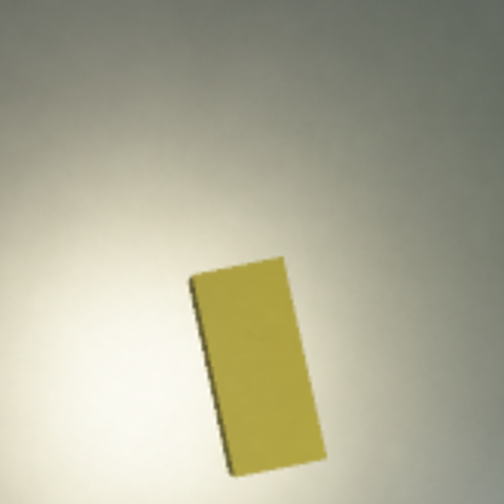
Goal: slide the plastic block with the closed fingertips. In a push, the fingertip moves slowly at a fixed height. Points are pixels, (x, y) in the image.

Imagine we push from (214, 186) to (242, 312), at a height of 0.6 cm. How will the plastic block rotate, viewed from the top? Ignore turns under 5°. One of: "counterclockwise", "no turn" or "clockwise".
no turn
